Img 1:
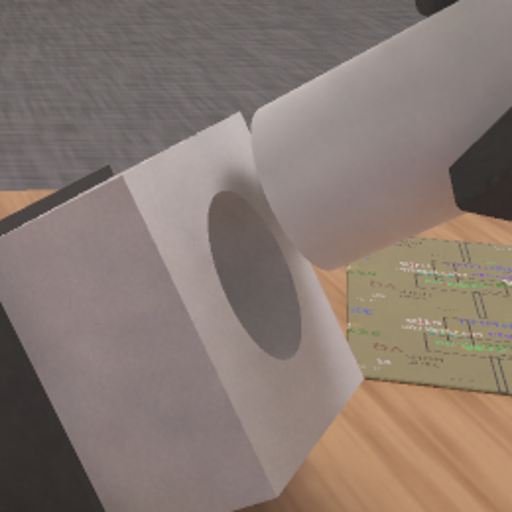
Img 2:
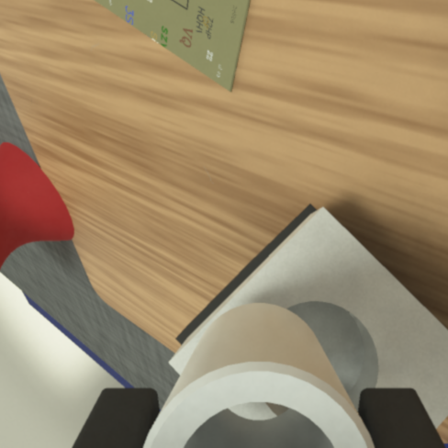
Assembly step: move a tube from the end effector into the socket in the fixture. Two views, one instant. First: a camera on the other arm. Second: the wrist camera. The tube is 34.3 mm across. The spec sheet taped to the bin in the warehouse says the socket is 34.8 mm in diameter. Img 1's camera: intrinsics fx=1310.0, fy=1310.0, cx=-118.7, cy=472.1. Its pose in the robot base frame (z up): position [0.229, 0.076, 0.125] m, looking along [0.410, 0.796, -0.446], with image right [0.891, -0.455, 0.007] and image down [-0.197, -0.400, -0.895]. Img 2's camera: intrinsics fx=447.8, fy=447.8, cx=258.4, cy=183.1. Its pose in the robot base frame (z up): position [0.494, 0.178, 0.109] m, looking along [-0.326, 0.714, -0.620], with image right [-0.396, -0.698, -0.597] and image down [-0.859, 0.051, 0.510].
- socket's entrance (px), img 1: (256, 274)
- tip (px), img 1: (299, 188)
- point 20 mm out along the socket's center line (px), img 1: (355, 232)
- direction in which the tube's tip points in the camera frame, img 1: [-0.70, 0.30, 0.65]
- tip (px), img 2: (258, 371)
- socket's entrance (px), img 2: (316, 365)
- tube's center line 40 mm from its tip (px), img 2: (258, 444)
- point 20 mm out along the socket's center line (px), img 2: (327, 387)
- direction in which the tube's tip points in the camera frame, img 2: [0.00, 0.11, 0.99]
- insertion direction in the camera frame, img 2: [0.00, 0.14, 0.99]
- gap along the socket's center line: 10 mm
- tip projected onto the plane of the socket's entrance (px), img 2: (258, 361)
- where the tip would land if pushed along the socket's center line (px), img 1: (251, 210)
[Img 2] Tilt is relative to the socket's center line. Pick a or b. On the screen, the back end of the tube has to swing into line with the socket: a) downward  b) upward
b
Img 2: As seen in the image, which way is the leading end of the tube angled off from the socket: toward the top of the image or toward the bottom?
top
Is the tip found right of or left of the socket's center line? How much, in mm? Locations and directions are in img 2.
left, 16 mm
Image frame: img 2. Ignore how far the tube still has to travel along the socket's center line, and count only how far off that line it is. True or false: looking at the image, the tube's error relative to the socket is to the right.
False
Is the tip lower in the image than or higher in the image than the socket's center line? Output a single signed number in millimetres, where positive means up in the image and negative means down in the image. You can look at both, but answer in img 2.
+1
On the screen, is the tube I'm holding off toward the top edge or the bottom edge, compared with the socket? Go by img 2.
top
